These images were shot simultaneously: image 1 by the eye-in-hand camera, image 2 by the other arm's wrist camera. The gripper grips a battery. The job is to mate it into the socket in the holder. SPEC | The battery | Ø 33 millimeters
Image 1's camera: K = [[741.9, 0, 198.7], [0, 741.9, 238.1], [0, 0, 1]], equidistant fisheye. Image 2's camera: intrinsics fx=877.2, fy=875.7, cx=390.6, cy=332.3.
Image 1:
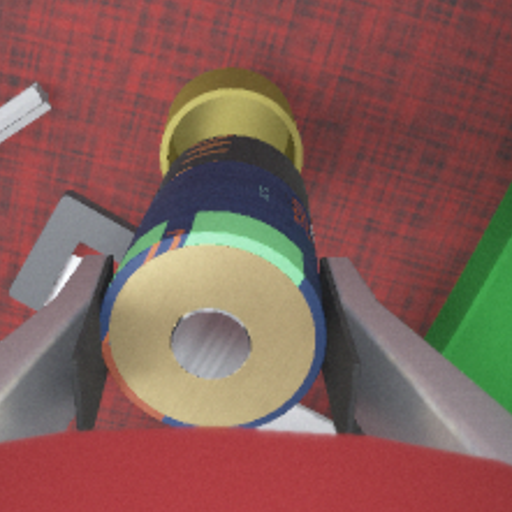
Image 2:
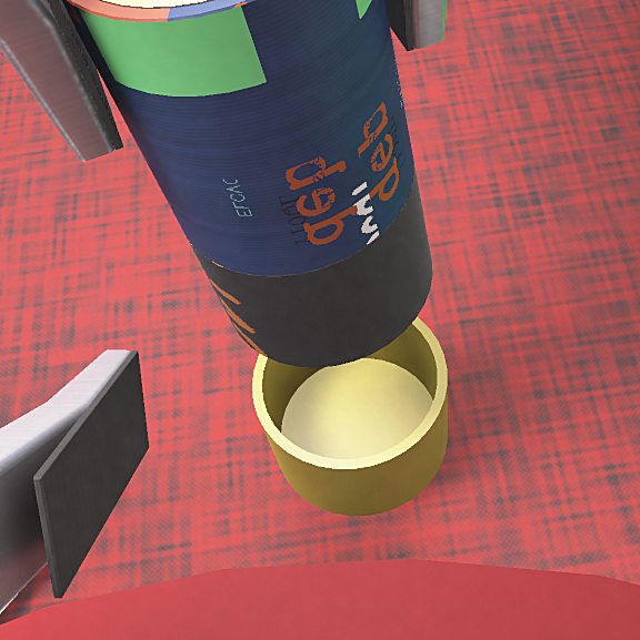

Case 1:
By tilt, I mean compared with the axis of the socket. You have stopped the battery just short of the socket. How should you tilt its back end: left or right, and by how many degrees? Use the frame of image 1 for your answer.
Right, 3°
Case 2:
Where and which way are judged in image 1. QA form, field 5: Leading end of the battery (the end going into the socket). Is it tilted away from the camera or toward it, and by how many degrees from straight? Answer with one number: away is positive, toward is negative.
5°
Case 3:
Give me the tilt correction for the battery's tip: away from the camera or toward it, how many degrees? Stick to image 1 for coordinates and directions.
Toward the camera, 5°
